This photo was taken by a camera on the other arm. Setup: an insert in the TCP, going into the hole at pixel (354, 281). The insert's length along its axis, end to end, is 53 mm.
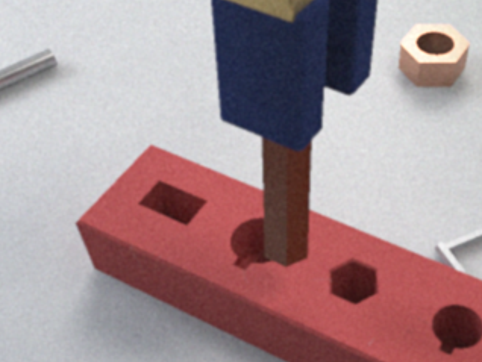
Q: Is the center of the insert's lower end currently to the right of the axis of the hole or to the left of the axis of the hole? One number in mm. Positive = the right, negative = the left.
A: -15.1
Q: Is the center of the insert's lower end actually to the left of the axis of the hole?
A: yes
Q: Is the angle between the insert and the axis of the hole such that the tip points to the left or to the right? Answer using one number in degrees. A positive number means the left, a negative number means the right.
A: 2.5
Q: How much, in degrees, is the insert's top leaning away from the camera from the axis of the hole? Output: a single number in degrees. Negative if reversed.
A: 3.9
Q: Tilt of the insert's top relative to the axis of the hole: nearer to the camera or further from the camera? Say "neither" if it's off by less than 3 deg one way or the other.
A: further
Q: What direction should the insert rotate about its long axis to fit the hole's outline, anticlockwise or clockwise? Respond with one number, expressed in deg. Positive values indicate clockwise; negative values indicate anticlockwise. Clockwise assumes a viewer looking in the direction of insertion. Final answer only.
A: -1.1
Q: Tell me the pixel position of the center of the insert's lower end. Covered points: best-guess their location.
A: (286, 250)
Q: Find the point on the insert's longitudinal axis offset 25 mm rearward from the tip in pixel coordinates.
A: (287, 163)
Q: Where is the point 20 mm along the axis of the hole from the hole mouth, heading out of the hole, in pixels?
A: (357, 225)
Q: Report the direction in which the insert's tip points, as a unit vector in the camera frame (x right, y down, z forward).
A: [-0.03, 0.65, 0.76]
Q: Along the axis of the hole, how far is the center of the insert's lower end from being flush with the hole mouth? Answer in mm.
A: 11.9 mm
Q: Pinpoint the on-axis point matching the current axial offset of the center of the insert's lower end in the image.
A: (355, 249)
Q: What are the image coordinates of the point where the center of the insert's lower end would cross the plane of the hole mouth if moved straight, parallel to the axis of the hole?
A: (288, 281)
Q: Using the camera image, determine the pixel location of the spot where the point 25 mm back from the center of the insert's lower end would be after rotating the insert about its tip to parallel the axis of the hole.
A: (281, 169)
